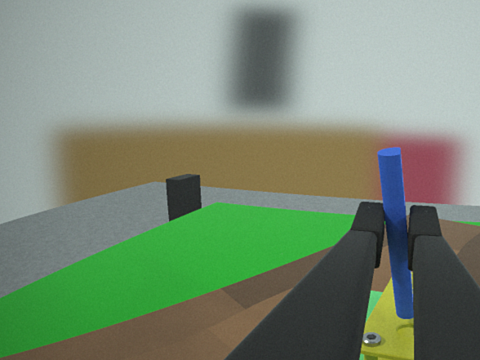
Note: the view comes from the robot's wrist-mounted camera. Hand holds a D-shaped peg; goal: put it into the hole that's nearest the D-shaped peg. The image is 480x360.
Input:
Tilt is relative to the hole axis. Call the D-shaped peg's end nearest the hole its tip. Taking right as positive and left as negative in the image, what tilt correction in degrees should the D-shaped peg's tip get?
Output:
-7°
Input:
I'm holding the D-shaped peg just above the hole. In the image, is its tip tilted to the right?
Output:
Yes
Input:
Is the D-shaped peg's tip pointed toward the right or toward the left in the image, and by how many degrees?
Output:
Toward the right, 7°
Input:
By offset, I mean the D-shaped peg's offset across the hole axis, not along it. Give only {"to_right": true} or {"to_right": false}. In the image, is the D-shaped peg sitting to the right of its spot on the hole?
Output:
{"to_right": false}
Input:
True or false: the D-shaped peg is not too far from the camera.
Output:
False
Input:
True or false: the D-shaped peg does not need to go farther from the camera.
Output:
True
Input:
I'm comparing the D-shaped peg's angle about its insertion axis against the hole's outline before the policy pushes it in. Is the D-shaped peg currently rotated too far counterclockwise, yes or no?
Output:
Yes.
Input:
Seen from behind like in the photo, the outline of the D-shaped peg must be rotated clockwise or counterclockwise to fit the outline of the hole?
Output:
clockwise
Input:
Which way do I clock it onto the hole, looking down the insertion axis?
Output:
Clockwise
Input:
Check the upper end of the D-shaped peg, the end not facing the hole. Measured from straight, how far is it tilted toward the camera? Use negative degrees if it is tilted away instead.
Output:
12°
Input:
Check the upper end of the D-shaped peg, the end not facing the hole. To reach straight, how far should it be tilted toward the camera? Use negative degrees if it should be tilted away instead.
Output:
-12°
